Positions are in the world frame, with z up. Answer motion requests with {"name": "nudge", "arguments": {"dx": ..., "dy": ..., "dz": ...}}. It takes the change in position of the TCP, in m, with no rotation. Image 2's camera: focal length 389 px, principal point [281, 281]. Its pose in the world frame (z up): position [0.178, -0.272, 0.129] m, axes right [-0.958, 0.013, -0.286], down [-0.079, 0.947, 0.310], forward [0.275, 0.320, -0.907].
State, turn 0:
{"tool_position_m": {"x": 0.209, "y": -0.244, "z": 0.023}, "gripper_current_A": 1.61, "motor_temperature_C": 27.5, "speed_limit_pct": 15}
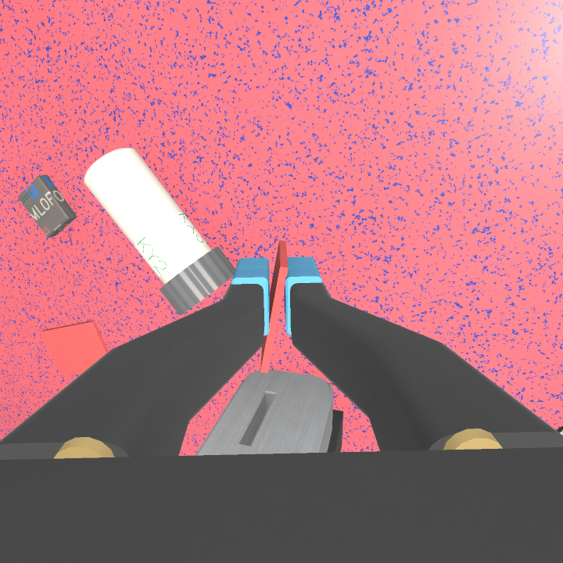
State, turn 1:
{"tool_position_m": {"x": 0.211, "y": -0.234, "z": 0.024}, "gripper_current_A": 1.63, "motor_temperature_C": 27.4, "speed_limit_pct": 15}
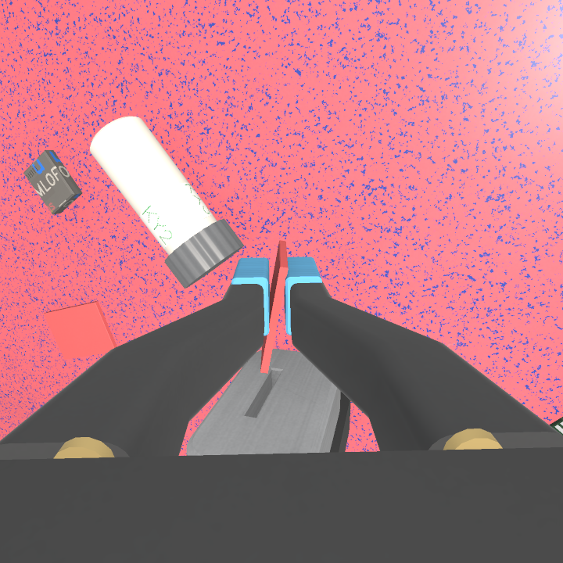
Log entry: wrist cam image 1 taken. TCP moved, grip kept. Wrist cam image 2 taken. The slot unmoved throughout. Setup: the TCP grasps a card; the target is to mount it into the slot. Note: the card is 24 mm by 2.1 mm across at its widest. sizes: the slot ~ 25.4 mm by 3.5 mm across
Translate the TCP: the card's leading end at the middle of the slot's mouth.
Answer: {"name": "nudge", "arguments": {"dx": 0.000, "dy": 0.013, "dz": 0.003}}
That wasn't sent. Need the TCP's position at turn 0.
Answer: {"x": 0.209, "y": -0.244, "z": 0.023}
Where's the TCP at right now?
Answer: {"x": 0.211, "y": -0.234, "z": 0.024}
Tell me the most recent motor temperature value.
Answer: 27.4 C
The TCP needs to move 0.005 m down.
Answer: {"name": "nudge", "arguments": {"dx": 0.000, "dy": 0.000, "dz": -0.005}}
